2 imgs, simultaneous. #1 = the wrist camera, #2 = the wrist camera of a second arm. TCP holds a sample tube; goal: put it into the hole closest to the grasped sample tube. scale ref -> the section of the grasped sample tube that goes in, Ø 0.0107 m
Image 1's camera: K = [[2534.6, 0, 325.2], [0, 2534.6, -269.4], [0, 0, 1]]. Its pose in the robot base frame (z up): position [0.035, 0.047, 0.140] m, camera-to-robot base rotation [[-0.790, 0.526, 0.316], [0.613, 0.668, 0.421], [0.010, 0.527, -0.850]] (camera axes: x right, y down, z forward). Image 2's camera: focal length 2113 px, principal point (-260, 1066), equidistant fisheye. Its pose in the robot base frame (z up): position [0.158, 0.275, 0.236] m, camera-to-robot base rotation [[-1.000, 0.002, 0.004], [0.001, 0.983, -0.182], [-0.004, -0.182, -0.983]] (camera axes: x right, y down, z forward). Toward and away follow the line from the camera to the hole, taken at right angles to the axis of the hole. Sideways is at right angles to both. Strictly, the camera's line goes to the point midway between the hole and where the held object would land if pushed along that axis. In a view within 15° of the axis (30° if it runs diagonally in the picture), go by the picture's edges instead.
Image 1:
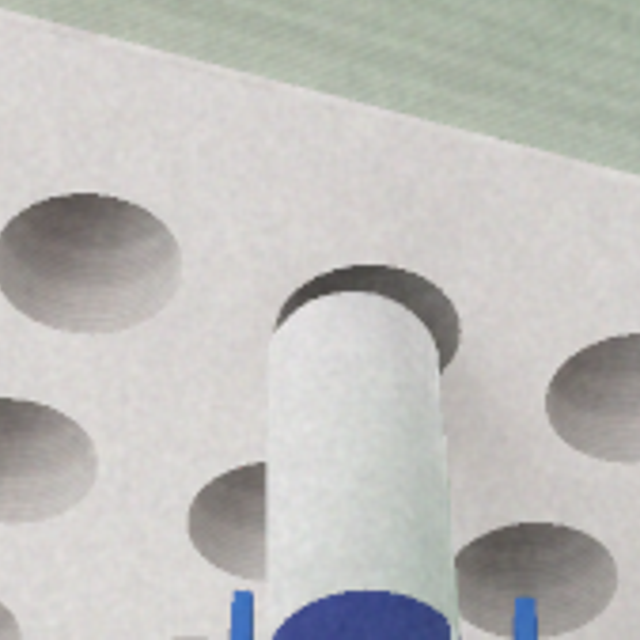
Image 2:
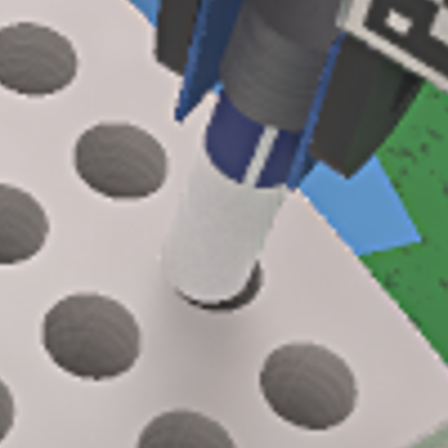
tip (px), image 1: (351, 350)
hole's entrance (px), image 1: (367, 333)
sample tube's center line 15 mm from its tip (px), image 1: (359, 533)
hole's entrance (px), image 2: (213, 269)
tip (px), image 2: (202, 268)
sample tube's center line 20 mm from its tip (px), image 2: (243, 170)
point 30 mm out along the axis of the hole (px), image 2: (268, 124)
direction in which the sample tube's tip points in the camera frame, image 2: [-0.04, 0.21, 0.98]
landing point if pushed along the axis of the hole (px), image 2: (201, 270)
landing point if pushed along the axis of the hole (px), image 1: (351, 346)
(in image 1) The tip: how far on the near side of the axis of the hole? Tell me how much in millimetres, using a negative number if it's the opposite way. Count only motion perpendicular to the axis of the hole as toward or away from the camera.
-1.0
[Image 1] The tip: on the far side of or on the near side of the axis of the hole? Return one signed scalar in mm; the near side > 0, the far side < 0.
-1.0
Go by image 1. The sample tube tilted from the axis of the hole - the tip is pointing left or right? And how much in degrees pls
left, 1°
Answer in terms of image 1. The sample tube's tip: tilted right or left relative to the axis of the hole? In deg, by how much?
left, 1°
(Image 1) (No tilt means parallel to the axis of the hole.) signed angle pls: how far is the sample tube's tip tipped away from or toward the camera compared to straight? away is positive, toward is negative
+3°
